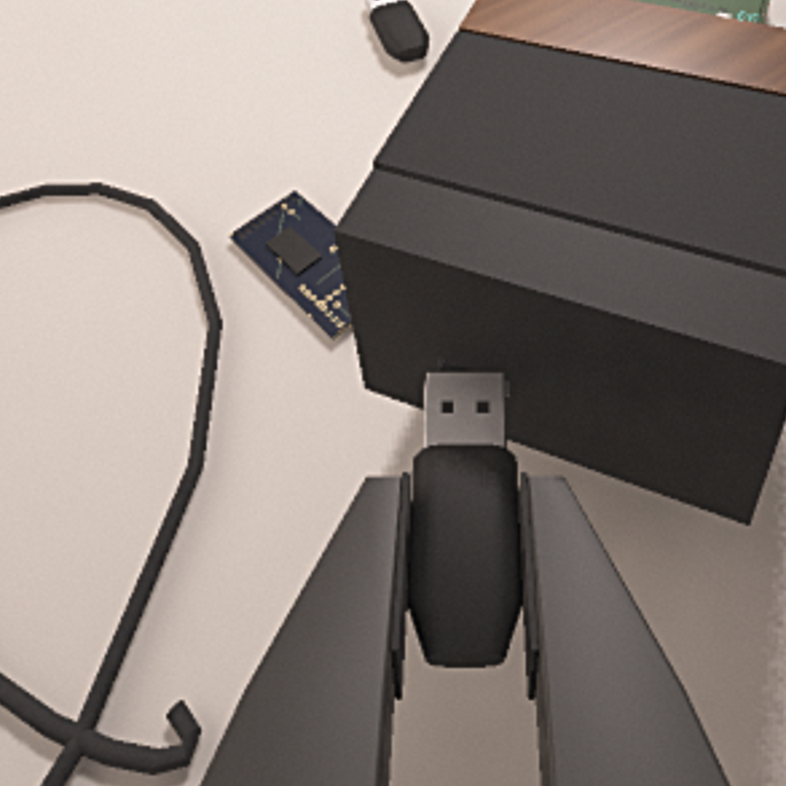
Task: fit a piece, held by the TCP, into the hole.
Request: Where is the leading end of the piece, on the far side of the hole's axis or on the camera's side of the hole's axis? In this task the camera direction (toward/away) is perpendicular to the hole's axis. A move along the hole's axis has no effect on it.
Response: Camera's side
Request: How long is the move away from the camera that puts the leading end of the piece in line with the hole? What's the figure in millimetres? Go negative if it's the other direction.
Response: 4.3
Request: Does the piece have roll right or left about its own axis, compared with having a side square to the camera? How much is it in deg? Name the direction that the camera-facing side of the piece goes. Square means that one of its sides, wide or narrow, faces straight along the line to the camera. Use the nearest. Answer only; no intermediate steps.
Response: 0 deg
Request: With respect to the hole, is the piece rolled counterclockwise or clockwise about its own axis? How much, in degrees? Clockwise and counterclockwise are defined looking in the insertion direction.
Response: 3 deg clockwise
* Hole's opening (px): (473, 377)
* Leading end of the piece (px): (465, 378)
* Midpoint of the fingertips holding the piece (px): (465, 496)
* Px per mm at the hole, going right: 6.3
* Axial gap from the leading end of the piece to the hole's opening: 3.2 mm
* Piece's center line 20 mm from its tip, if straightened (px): (412, 504)
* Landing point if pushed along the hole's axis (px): (472, 361)
